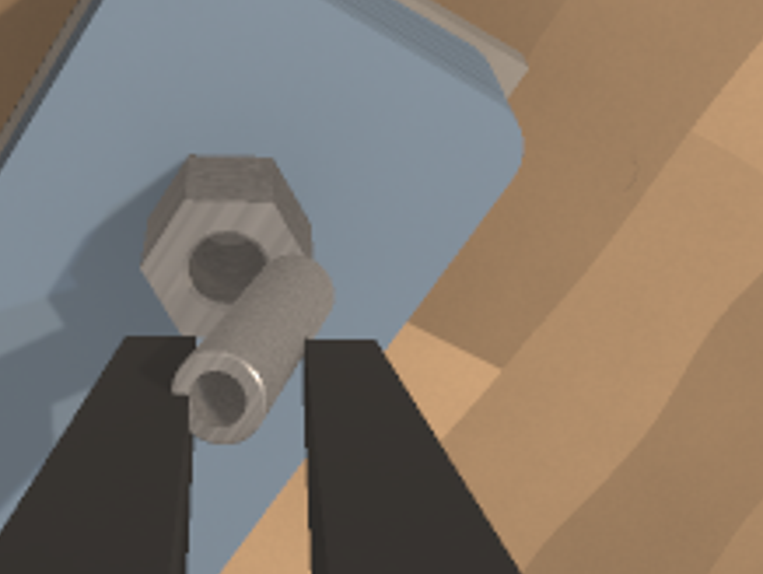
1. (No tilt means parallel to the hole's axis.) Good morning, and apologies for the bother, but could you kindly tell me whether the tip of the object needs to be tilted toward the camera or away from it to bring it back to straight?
Toward

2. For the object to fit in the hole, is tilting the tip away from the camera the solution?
No

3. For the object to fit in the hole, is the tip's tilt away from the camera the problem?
Yes

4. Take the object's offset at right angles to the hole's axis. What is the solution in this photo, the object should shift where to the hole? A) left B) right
A

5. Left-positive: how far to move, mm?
6.3 mm

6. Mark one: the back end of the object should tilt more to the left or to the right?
right

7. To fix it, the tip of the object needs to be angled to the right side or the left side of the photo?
It needs to be angled to the left side.

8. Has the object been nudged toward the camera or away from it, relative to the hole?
Toward it

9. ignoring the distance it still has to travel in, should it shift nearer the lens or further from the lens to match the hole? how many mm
further from the lens, 1.6 mm
